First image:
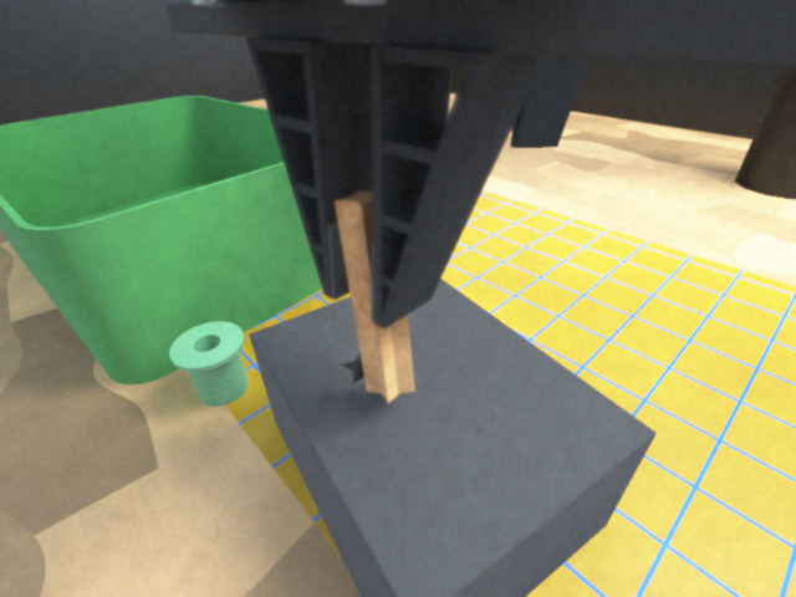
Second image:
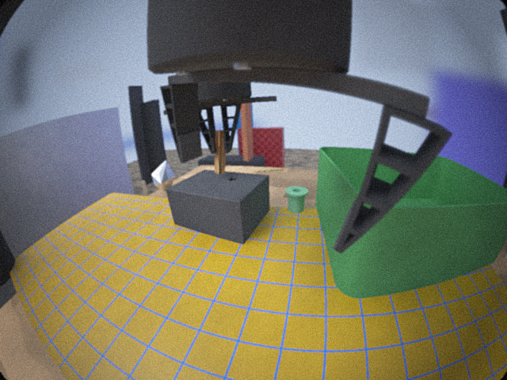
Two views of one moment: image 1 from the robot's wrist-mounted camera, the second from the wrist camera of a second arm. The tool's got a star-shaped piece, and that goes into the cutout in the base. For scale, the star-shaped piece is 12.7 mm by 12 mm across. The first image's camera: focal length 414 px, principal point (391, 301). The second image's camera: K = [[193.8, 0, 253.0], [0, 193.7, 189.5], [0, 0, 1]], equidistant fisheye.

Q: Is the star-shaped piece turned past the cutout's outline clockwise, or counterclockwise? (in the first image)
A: counterclockwise
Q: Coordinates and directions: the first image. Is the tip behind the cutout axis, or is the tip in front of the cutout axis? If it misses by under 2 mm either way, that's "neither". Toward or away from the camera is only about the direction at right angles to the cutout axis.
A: In front
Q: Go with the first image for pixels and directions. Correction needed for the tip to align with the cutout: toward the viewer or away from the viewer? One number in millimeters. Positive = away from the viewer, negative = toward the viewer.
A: 15.1
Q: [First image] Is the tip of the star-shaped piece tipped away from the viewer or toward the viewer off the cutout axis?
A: Toward
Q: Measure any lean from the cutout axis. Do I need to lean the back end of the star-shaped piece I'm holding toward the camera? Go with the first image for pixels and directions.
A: Yes.
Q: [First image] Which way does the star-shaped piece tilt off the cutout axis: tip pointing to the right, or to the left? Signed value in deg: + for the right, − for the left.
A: 3.6
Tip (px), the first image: (391, 386)
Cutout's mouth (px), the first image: (364, 364)
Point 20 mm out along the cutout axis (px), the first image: (359, 311)
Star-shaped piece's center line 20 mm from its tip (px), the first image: (383, 320)
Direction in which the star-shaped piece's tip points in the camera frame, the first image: [0.10, 0.88, 0.46]
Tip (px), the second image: (220, 172)
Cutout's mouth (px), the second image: (232, 179)
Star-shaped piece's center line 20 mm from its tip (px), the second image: (220, 156)
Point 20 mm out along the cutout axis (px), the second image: (231, 162)
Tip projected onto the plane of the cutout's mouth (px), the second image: (220, 177)
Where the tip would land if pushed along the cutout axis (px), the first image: (392, 401)
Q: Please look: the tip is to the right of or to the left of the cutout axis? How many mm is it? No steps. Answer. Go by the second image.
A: 13.5 mm left
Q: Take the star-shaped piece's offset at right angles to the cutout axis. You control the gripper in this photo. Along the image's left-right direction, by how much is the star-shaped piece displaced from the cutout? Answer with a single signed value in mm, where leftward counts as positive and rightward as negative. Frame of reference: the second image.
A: +13.5 mm
